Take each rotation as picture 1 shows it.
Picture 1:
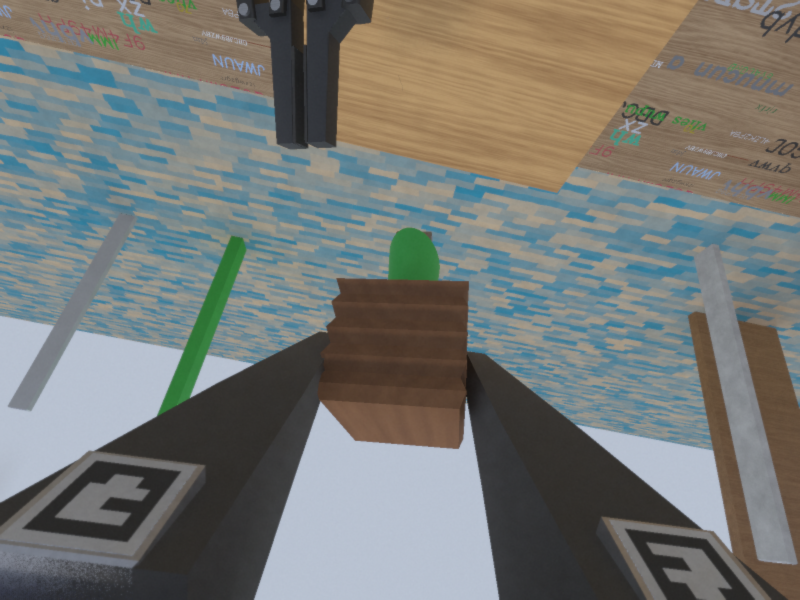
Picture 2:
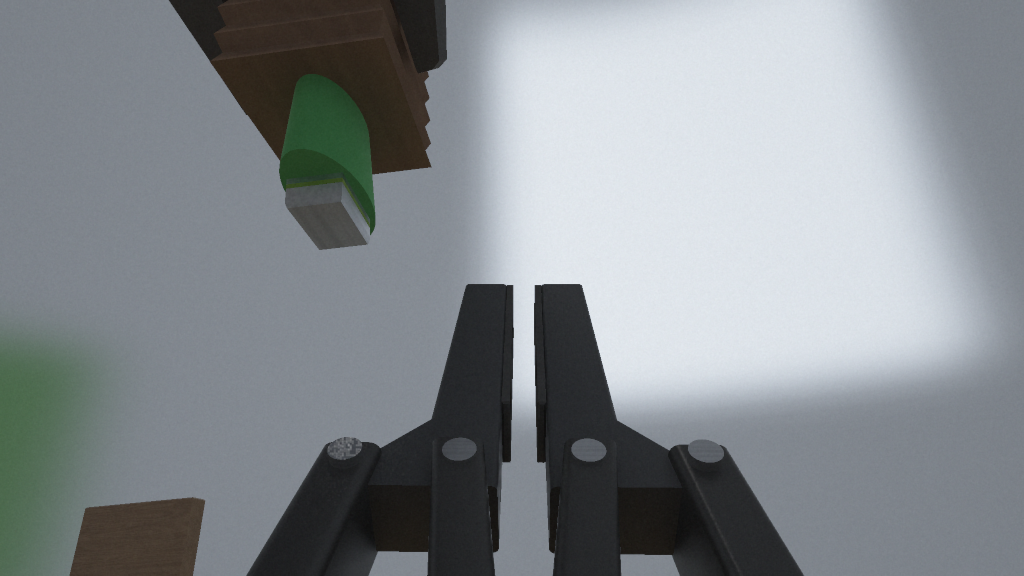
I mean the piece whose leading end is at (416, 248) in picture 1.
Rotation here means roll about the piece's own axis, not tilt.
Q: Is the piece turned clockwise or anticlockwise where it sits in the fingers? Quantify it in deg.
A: Anticlockwise, 11.1 degrees
